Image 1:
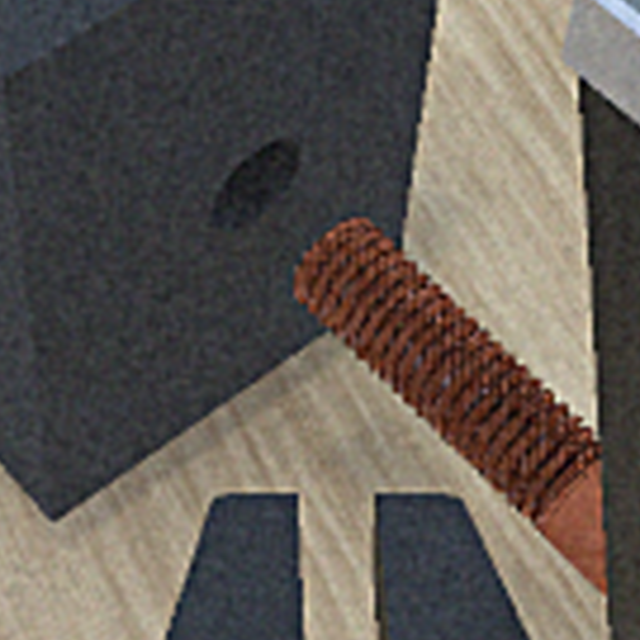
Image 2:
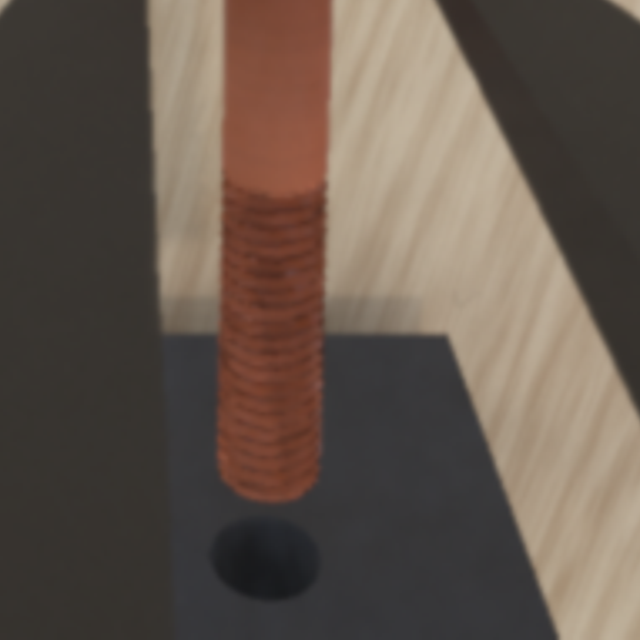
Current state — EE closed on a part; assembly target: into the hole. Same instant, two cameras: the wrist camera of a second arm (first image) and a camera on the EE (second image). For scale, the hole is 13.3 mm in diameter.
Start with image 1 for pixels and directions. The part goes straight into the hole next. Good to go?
Yes. It's lined up and straight, so push it straight in.
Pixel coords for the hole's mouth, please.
(257, 185)
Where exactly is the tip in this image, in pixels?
(330, 256)
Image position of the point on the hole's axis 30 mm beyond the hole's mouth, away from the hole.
(438, 361)
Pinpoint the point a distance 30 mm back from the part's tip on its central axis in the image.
(521, 438)
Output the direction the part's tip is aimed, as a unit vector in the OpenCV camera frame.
[-0.65, -0.65, 0.41]
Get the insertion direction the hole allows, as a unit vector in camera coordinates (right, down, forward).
[-0.64, -0.65, 0.41]
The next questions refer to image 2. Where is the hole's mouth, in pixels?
(265, 556)
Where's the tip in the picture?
(268, 468)
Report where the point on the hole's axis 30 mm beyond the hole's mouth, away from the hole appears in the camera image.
(272, 337)
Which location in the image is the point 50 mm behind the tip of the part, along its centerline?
(276, 74)
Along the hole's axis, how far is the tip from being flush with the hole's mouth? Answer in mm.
12.5 mm
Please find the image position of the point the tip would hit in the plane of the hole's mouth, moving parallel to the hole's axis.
(265, 556)
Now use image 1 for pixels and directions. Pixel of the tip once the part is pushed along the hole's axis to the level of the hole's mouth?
(257, 185)
